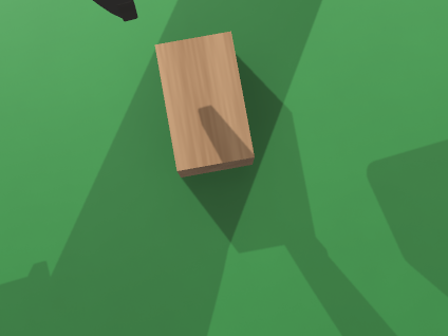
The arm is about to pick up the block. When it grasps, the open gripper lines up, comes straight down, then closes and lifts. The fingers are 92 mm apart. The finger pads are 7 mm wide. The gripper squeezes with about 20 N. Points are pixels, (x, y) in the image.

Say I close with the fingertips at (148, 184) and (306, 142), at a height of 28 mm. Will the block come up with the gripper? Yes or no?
Yes
